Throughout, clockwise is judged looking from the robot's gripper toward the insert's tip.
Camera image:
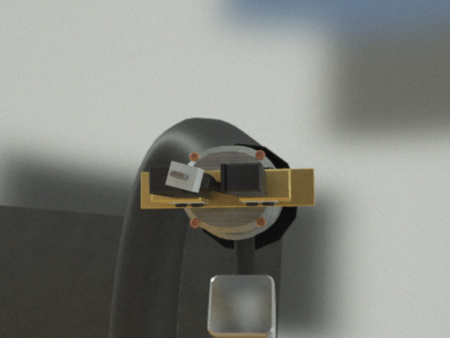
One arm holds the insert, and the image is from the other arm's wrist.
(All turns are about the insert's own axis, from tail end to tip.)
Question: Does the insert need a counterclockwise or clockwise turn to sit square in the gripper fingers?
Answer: Clockwise
